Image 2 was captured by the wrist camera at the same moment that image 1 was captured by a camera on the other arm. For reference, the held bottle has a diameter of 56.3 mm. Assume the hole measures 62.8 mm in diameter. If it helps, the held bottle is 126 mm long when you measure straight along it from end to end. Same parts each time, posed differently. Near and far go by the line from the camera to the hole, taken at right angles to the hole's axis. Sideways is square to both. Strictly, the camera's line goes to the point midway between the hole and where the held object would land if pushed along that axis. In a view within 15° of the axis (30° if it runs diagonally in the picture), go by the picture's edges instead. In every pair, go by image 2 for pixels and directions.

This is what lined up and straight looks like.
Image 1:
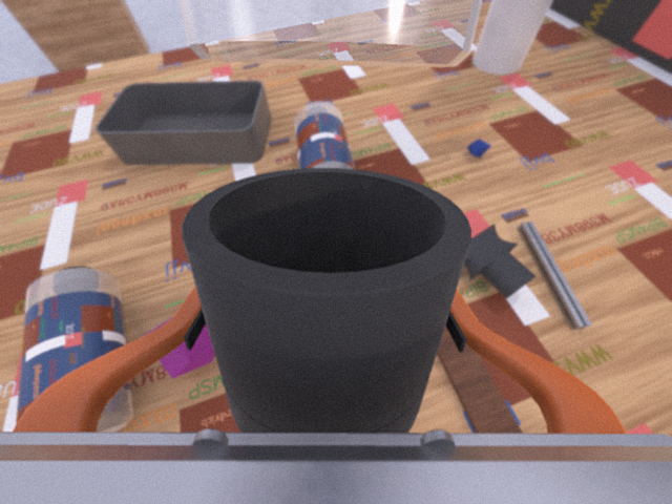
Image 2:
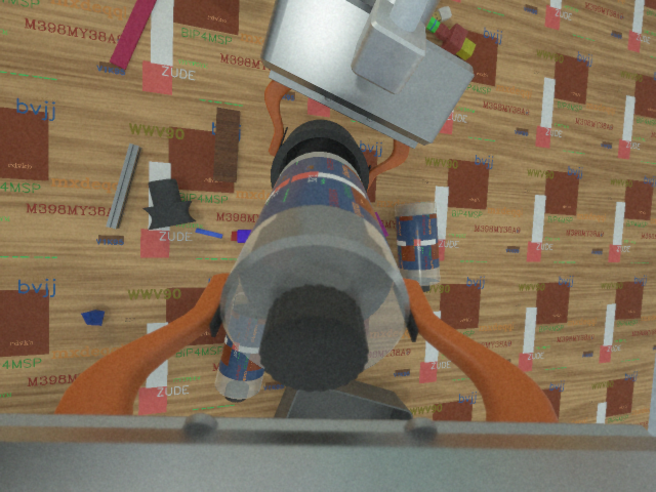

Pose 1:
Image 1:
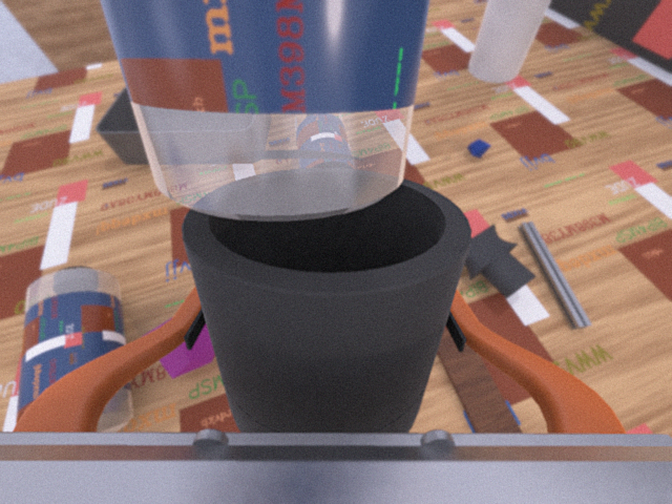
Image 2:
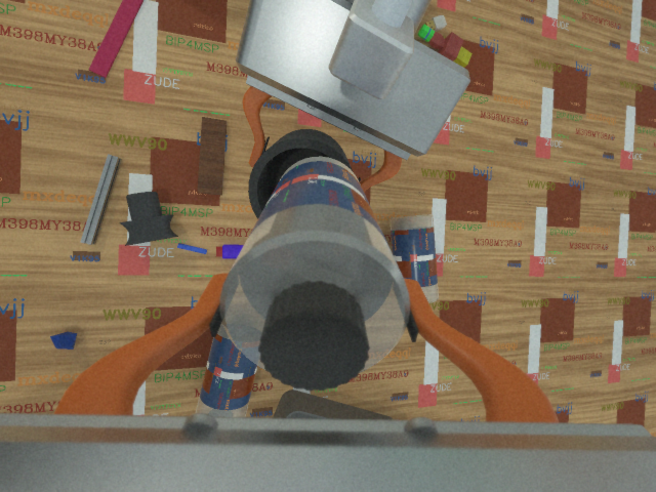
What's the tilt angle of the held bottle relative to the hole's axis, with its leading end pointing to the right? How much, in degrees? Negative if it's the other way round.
0
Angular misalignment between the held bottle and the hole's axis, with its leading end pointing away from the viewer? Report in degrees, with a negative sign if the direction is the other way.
0
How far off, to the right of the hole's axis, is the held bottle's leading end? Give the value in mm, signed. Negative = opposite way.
11.2
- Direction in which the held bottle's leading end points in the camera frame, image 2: [-0.01, -0.43, 0.90]
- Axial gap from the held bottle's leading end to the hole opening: 10.2 mm

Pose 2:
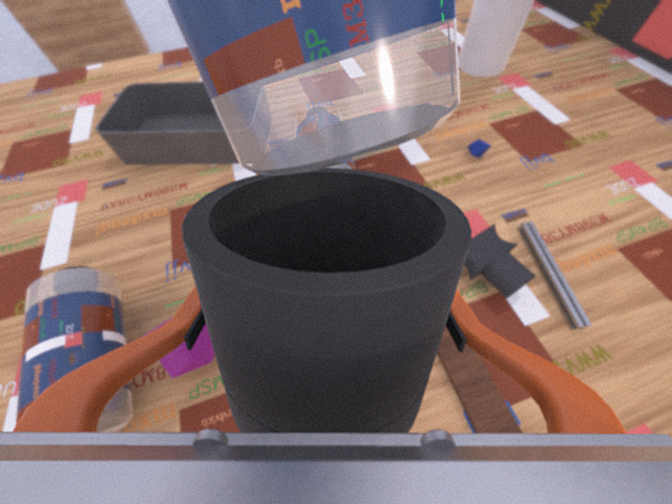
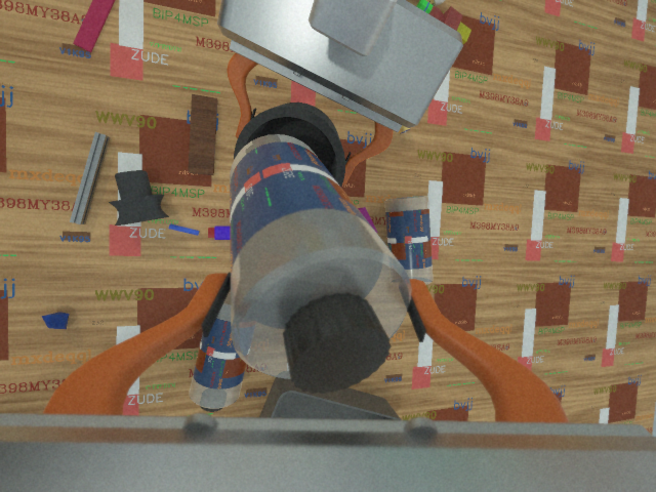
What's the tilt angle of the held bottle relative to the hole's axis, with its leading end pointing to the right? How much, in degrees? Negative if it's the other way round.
-17
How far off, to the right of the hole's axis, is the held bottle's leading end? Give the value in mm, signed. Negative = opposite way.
-3.7
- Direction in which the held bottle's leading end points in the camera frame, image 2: [-0.27, -0.55, 0.79]
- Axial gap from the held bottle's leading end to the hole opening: 17.7 mm

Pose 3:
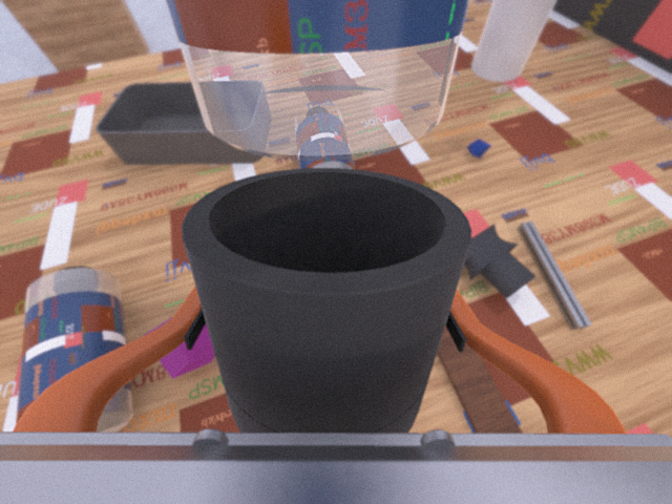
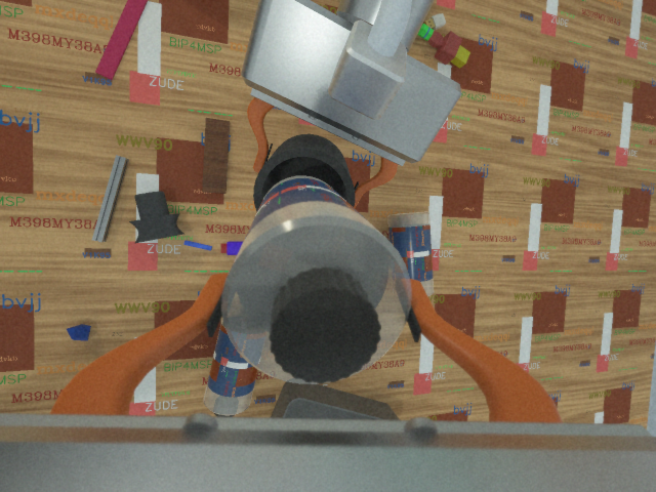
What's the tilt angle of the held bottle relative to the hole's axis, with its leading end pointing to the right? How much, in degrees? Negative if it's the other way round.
-5
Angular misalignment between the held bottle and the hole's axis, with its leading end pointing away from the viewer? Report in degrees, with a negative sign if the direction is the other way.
11
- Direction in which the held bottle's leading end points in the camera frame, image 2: [-0.12, -0.30, 0.95]
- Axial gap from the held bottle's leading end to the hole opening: 23.3 mm
